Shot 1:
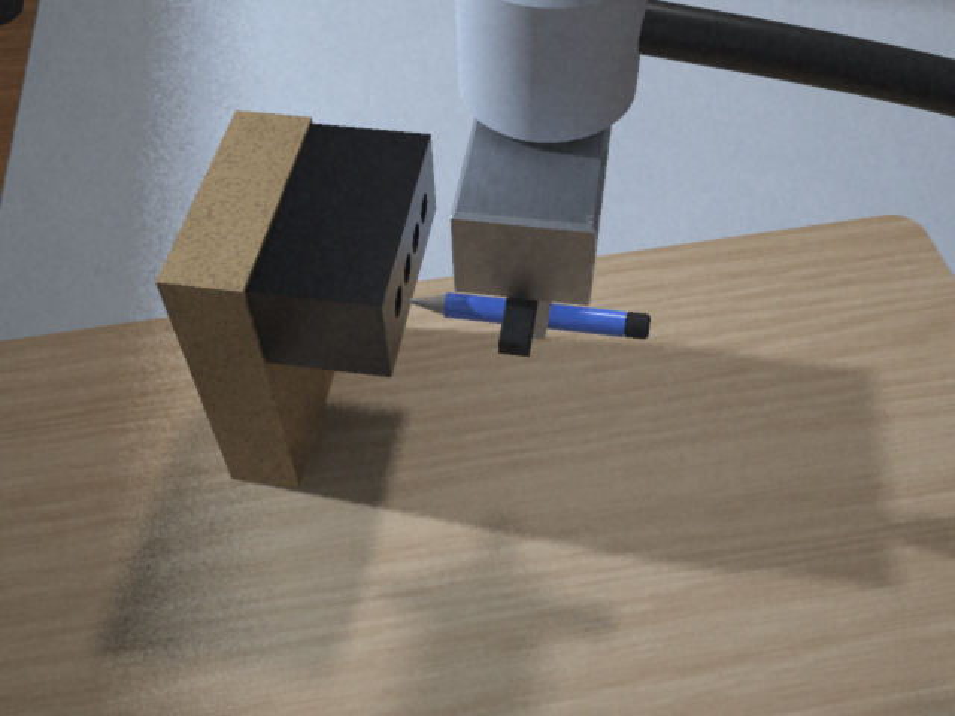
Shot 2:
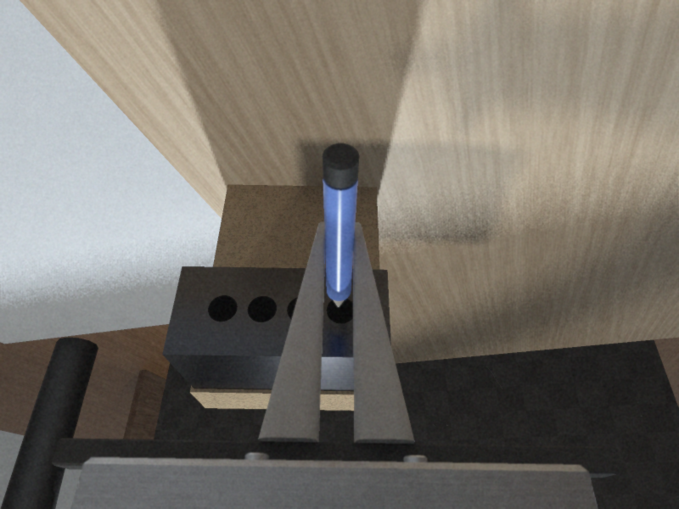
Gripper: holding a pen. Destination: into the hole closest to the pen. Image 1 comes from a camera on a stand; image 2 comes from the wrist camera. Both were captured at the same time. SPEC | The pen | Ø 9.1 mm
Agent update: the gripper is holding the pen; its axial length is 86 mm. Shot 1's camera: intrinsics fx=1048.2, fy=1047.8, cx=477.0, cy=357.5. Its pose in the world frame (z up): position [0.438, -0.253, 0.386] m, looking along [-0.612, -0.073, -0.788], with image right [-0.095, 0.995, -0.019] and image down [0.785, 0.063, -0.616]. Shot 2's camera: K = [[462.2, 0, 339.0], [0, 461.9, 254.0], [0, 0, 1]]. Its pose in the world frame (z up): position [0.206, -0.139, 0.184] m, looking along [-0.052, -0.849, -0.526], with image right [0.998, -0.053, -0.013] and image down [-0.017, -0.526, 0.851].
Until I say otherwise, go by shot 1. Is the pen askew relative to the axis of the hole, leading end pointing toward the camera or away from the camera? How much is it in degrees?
0°
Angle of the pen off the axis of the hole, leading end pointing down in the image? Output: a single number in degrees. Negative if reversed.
0
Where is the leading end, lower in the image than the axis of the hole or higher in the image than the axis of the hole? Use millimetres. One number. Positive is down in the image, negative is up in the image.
-1
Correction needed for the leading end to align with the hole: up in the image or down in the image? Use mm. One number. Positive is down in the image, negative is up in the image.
+1
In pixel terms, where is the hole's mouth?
[398, 301]
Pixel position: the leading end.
[408, 300]
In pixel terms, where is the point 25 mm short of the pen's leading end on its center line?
[477, 308]
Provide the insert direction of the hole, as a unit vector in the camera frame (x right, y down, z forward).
[-0.99, -0.11, 0.11]
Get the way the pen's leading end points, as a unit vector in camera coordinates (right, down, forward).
[-0.99, -0.11, 0.11]
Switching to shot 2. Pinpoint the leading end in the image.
[338, 305]
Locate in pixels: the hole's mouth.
[341, 310]
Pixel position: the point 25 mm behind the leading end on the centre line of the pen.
[338, 275]
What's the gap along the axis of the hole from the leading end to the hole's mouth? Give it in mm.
3 mm
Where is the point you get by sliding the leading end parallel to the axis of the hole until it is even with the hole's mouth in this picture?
[338, 309]
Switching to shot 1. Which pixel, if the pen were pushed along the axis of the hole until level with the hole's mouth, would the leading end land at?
[399, 300]
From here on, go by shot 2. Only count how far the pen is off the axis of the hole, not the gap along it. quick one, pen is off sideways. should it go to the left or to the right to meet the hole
to the right
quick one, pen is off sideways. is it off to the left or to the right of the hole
to the left
